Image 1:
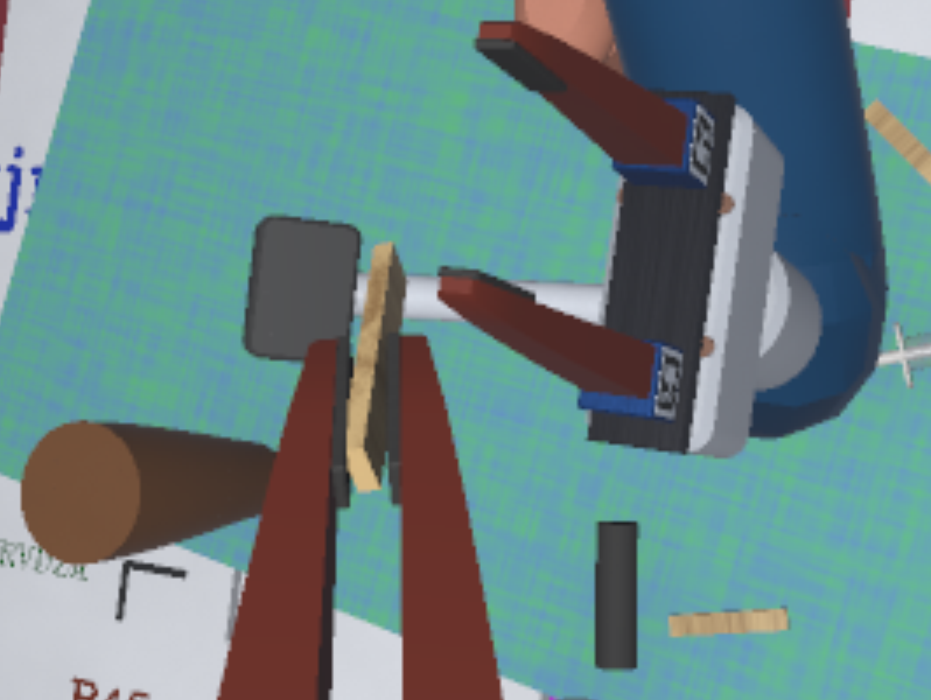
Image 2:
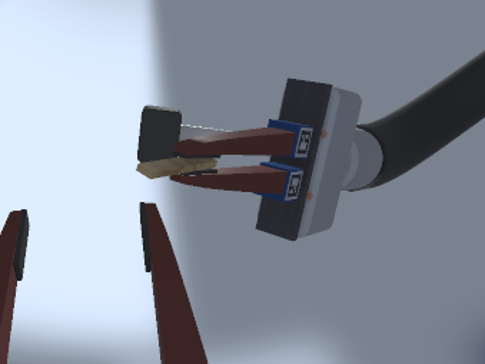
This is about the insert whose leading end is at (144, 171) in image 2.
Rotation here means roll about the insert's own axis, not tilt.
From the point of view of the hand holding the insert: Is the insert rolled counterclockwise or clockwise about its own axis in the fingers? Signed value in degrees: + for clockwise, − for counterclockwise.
-13

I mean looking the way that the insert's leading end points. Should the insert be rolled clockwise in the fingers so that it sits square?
Yes
